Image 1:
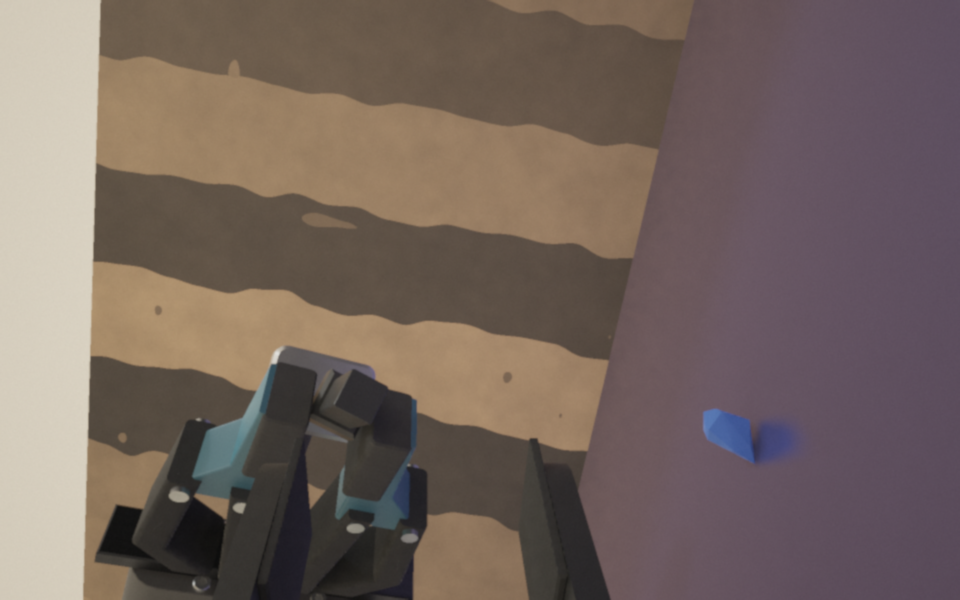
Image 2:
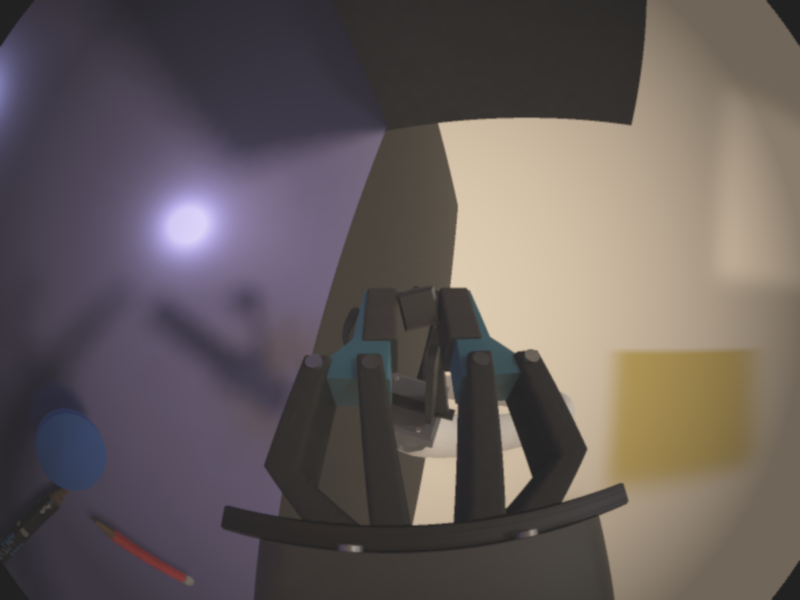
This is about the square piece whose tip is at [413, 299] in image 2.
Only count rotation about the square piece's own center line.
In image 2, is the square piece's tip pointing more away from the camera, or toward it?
away

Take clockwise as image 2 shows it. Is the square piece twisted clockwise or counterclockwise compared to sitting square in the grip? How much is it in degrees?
13° counterclockwise

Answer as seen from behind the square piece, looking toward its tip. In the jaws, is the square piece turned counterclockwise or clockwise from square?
counterclockwise

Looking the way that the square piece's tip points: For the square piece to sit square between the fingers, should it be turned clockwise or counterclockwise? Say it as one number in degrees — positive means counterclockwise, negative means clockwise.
-13
